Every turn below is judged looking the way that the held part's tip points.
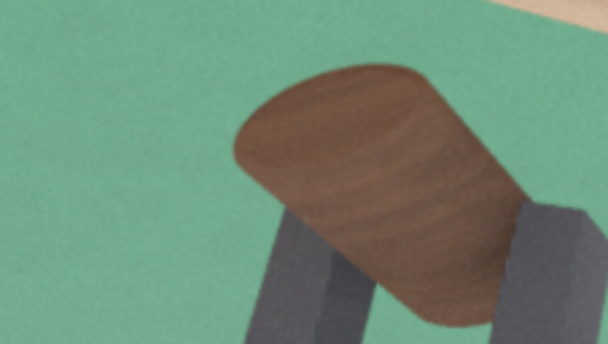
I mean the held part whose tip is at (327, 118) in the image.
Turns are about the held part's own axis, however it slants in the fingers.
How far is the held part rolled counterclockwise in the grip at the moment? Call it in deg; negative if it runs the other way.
-26.3
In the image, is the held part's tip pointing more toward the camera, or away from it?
toward
